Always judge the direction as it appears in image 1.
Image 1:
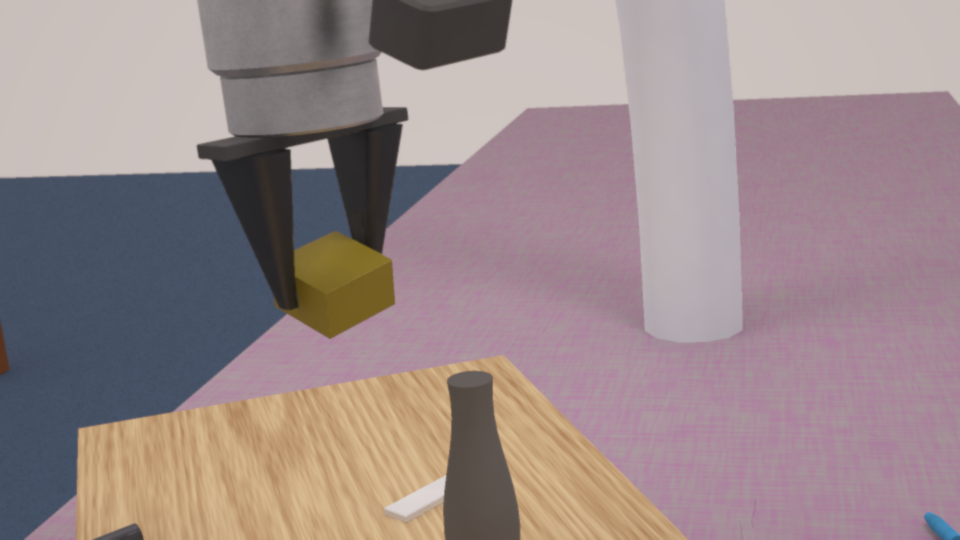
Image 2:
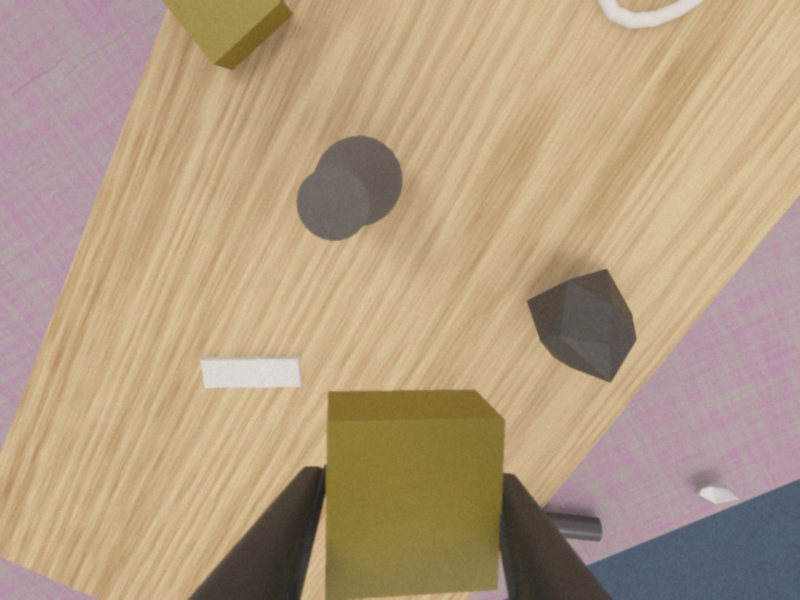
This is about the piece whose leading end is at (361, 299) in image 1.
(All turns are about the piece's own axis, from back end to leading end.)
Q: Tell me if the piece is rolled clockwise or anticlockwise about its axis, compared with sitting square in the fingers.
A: Anticlockwise
